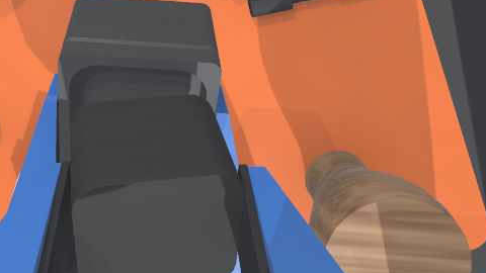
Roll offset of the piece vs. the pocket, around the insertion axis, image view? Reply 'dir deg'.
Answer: ccw 4

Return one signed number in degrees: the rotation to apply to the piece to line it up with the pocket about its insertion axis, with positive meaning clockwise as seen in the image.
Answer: 4

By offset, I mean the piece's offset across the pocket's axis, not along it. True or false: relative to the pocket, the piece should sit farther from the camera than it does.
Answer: True

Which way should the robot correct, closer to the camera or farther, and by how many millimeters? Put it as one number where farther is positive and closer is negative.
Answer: +5 mm

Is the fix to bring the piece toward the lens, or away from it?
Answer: Away from the lens, 5 mm.

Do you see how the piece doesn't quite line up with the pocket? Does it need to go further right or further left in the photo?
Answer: It needs to go further left.

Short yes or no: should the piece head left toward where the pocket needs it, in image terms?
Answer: Yes

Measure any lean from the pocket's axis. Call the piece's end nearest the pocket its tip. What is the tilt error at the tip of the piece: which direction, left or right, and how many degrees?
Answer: Left, 9°

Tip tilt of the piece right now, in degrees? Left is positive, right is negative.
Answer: +9°
